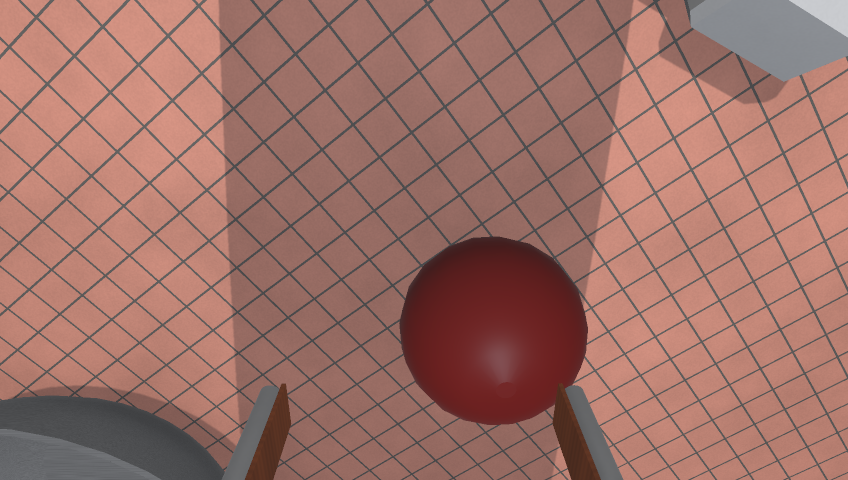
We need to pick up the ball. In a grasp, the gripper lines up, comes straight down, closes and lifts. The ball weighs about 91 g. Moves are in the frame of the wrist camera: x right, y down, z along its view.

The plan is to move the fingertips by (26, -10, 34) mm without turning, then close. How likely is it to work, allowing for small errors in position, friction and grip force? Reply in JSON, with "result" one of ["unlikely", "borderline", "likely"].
{"result": "likely"}

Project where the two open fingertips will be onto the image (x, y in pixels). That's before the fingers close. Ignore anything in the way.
(390, 342) and (602, 342)
